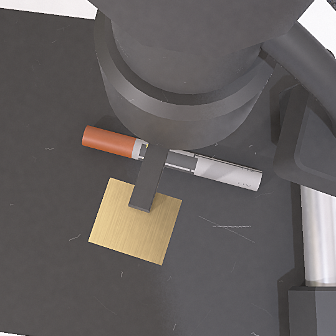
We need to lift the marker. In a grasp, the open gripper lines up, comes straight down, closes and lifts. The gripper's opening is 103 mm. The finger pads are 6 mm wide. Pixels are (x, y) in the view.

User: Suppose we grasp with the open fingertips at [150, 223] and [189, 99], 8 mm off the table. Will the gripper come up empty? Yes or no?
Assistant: No
